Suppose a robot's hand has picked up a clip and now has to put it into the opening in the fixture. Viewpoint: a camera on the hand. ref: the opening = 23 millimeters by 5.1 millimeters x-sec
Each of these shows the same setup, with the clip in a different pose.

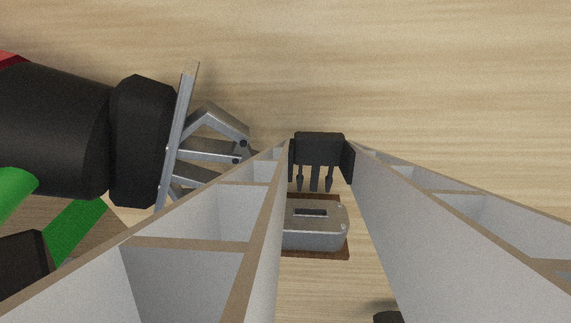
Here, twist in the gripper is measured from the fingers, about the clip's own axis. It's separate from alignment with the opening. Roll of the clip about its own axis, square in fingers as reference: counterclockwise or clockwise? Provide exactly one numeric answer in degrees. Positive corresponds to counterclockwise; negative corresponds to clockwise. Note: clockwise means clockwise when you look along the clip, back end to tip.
0
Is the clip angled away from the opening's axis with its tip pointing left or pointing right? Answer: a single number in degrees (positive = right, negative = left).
0
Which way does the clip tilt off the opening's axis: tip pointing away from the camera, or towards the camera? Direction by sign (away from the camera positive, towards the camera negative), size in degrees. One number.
0
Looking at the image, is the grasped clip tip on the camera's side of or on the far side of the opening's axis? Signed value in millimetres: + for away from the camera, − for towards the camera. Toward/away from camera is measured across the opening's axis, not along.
0.0
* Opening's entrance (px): (310, 211)
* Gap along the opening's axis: 23.6 mm

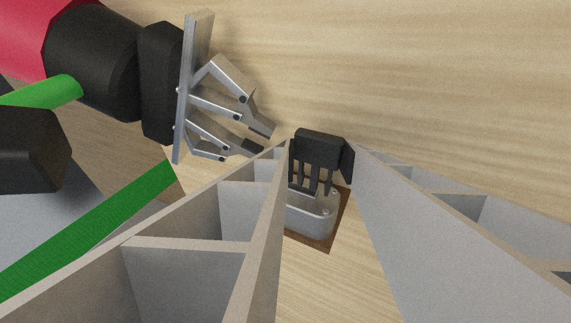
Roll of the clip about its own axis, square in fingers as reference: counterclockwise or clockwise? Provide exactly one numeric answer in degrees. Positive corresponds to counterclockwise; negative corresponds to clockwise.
-21
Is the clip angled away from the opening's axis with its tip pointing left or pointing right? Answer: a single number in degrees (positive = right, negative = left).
-1
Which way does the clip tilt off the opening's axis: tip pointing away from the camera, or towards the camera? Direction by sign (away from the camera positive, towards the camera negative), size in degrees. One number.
1
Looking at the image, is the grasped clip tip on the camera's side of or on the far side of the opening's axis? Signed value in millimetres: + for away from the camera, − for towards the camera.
-3.6
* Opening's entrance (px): (299, 188)
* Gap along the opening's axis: 3.6 mm

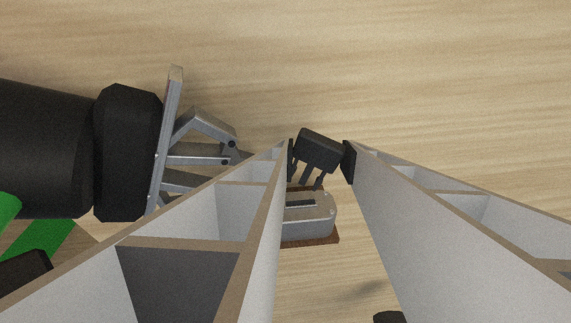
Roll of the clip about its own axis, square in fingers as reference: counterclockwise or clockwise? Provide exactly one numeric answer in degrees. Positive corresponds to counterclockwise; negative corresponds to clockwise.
-19
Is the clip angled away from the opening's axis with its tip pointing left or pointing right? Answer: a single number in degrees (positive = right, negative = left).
-13
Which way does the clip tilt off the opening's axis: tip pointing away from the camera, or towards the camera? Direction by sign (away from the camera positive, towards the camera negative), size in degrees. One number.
10
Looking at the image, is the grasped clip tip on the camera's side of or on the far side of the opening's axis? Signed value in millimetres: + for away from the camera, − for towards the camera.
-4.9
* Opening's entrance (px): (300, 202)
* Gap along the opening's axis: 26.9 mm

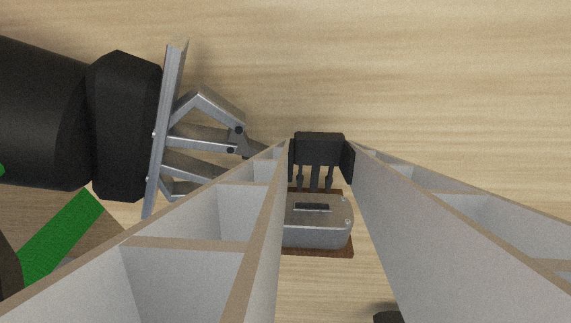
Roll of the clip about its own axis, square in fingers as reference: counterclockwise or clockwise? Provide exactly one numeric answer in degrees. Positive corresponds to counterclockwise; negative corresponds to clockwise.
0
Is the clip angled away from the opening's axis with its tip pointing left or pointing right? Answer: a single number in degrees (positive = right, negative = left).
0
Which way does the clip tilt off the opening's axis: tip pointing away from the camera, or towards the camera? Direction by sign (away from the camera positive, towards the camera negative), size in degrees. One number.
0
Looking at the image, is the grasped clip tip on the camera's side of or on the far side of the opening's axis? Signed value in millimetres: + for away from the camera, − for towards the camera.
4.4
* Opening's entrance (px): (312, 205)
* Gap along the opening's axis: 11.3 mm

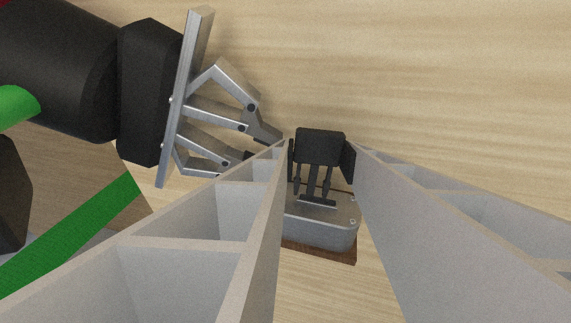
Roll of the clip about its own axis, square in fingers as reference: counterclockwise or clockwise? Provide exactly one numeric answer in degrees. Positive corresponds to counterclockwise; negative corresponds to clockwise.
0
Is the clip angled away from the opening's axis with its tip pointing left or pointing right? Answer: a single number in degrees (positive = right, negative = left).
-2
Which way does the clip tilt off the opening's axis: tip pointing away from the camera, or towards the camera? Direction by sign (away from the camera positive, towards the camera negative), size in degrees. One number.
-10
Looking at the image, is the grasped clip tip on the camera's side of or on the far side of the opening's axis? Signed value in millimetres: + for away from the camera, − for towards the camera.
0.3
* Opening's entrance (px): (317, 199)
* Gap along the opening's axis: 3.0 mm

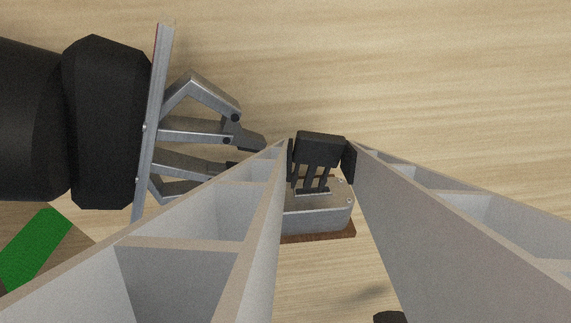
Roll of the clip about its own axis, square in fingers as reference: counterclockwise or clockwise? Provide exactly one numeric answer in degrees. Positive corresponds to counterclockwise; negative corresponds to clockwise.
1
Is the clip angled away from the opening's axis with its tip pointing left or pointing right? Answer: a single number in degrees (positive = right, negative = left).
-8
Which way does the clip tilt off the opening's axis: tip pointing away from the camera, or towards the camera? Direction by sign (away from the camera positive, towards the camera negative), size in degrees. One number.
2
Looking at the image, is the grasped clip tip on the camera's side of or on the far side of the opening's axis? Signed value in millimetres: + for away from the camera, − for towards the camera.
-1.8
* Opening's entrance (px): (312, 190)
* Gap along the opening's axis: 3.8 mm

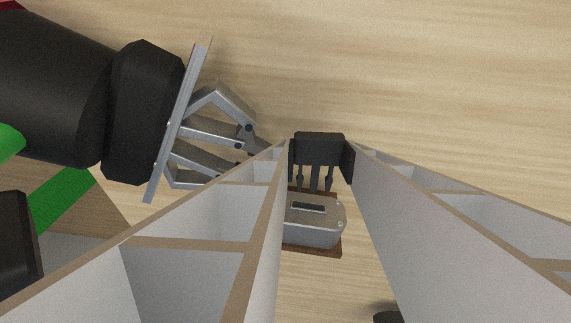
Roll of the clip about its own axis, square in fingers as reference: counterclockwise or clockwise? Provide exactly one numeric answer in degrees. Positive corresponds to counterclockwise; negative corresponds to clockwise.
0
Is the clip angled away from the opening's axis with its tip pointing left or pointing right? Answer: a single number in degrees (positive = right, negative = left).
6
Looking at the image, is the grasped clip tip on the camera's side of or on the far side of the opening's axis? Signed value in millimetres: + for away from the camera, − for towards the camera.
-0.2
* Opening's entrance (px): (308, 206)
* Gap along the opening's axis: 18.1 mm

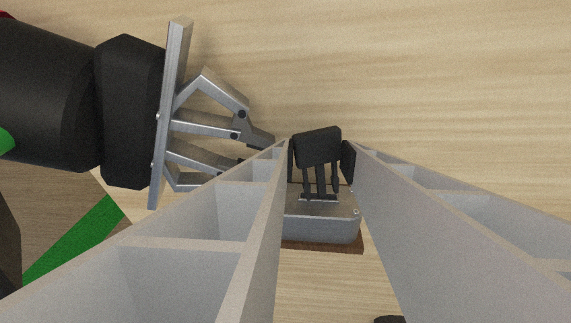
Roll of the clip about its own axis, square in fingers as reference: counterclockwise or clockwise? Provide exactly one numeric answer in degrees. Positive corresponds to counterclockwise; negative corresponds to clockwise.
15
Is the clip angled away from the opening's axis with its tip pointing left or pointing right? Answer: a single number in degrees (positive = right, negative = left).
8
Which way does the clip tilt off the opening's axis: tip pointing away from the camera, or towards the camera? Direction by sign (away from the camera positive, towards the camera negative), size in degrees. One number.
-8
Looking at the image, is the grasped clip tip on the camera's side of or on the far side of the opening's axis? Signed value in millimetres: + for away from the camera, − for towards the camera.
-1.3
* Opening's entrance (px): (318, 196)
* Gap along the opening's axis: 2.9 mm
